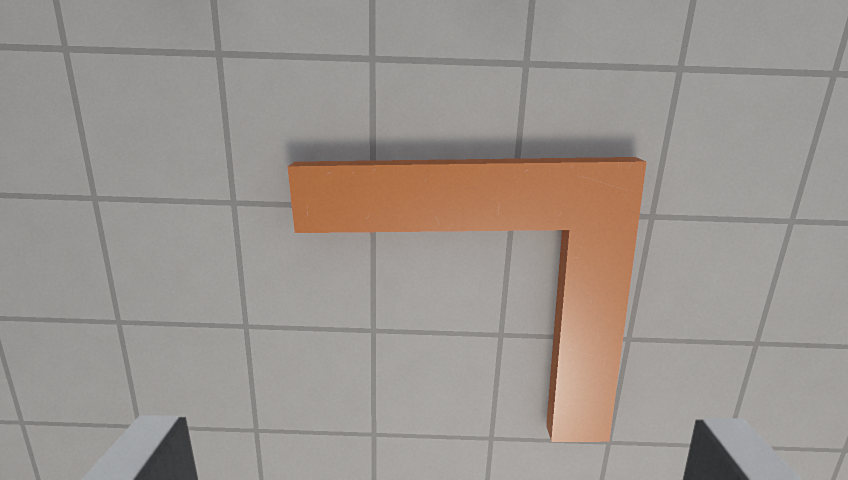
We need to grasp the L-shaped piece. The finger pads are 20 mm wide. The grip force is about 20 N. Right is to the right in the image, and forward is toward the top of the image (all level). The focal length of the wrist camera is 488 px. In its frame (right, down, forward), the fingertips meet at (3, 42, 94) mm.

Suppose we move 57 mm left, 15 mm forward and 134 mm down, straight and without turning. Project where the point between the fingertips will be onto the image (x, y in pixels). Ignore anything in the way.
(305, 204)

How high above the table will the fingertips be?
-12 mm

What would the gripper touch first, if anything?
The L-shaped piece

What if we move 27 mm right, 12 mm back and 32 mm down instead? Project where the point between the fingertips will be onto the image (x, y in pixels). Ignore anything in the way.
(539, 404)

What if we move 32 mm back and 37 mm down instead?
(435, 451)

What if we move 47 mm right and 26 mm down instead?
(630, 379)

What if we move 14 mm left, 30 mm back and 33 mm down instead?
(385, 454)

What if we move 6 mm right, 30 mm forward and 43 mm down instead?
(461, 239)
